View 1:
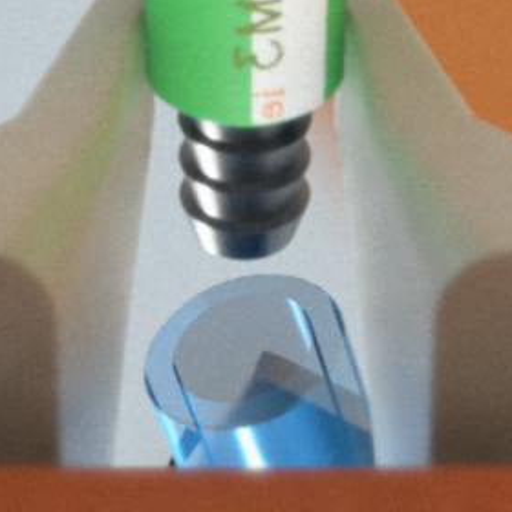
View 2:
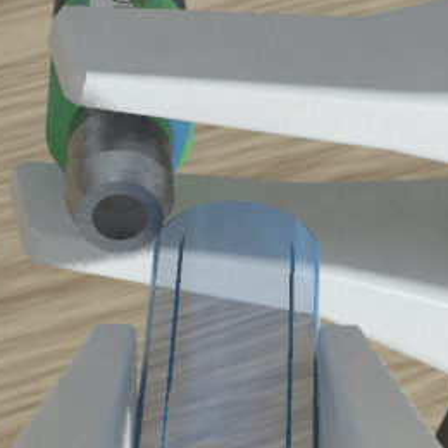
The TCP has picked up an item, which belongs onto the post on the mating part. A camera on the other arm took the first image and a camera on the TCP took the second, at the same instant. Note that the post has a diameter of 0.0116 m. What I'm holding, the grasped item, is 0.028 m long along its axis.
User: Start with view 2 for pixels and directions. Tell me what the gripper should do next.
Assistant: Tilt the item's back end 6 degrees to the right and 14 degrees nearer to the camera, pivoting on its leading end. Move the item 12 mm to the left and 4 mm nearer to the camera. Then guide it straight on.

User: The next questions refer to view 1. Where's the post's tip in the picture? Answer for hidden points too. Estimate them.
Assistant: (244, 227)

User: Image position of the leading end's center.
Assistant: (242, 345)

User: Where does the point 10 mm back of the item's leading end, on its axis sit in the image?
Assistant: (273, 430)

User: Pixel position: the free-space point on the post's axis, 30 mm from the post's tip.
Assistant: (244, 475)

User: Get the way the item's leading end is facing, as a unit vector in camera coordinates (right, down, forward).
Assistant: [-0.26, -0.86, -0.43]

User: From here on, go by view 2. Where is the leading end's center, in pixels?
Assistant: (236, 253)

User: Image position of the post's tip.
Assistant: (119, 217)

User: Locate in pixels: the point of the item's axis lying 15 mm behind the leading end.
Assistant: (230, 372)

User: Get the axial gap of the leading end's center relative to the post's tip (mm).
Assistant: 2

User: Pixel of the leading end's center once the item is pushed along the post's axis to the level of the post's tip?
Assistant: (235, 240)

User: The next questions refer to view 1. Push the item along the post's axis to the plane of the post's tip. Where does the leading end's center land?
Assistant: (242, 323)
